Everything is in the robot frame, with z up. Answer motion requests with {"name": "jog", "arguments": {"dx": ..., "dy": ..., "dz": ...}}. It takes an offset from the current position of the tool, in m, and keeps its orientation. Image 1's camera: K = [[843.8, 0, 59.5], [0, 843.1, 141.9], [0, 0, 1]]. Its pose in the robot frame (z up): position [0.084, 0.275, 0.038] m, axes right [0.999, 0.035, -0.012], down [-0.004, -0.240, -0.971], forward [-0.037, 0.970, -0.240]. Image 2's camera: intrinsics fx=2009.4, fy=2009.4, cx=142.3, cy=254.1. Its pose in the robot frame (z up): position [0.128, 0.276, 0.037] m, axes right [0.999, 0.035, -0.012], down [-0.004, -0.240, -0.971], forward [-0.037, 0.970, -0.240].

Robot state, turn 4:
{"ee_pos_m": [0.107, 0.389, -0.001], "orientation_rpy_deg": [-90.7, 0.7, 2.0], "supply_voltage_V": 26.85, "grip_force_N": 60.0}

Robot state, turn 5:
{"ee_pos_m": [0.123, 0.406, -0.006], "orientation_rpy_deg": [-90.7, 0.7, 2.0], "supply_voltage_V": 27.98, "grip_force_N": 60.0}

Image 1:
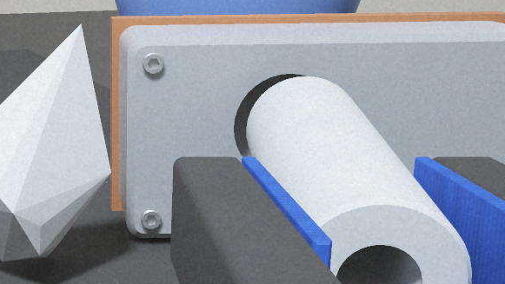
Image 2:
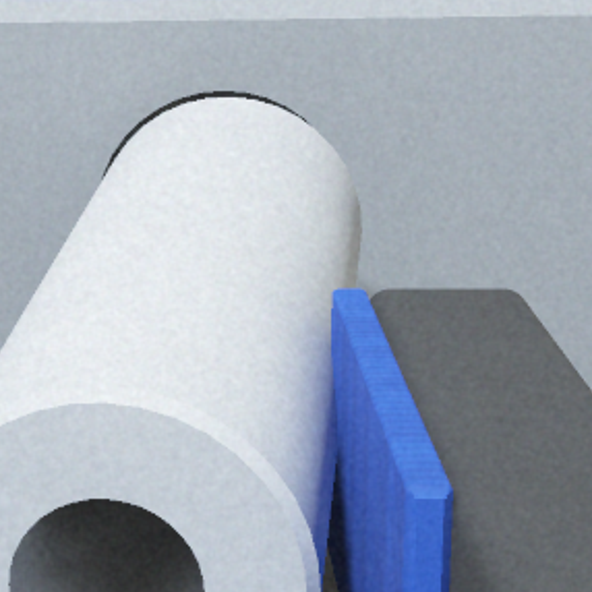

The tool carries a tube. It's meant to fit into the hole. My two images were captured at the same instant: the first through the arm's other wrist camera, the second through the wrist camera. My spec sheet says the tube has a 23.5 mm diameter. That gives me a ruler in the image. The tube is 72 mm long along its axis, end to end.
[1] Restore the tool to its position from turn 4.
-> {"name": "jog", "arguments": {"dx": -0.016, "dy": -0.017, "dz": 0.005}}
